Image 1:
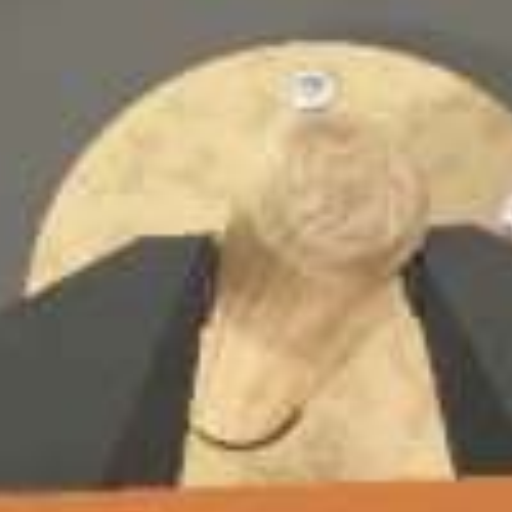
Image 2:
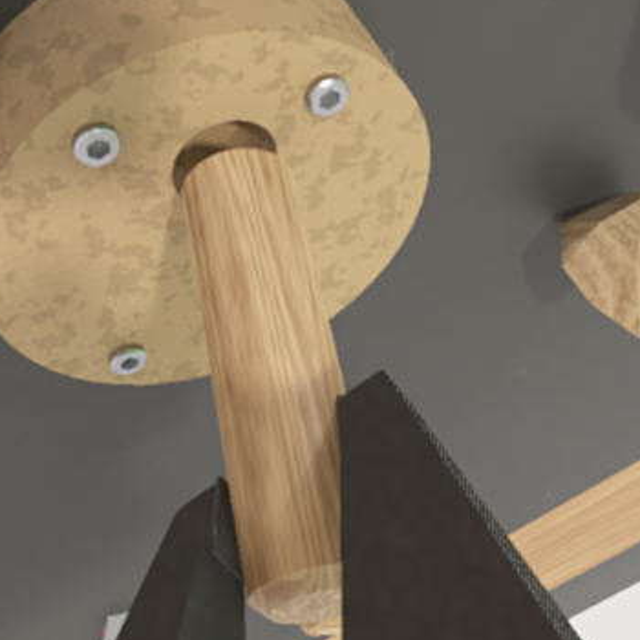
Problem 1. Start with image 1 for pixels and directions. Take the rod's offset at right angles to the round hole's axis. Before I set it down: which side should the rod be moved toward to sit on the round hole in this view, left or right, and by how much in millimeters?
Right, 0.8 millimeters

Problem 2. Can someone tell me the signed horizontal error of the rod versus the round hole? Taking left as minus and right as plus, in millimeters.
-0.8 mm

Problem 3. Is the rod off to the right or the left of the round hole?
It's off to the left.

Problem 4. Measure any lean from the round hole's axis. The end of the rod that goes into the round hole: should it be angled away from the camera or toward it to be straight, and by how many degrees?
Toward the camera, 3°

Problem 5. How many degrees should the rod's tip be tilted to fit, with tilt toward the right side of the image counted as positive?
12°
